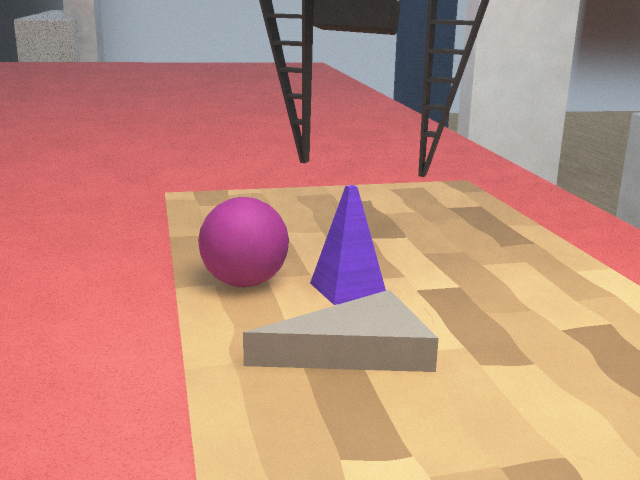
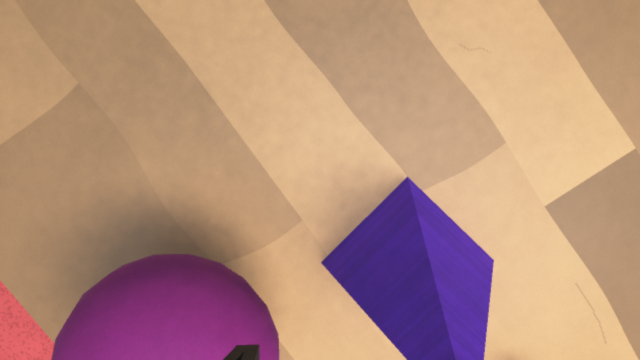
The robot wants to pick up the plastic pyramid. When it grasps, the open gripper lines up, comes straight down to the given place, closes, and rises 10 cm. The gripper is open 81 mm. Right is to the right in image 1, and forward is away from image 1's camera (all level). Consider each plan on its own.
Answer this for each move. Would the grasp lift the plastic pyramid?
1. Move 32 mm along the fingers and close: No.
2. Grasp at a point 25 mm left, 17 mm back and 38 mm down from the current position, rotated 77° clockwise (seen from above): No.
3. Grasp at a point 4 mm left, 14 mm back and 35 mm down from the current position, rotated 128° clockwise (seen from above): Yes.
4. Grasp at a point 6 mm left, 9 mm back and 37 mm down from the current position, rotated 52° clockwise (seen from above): Yes.
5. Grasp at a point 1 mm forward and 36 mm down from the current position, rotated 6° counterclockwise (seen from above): No.
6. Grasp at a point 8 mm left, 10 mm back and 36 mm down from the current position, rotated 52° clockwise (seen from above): Yes.
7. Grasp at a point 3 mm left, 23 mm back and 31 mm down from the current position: No.
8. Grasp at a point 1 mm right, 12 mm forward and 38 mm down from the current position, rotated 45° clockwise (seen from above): No.
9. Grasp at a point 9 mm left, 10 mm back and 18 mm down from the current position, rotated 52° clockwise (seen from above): Yes.
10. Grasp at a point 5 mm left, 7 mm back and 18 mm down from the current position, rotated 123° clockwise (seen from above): Yes.
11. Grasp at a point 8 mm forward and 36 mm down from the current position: No.
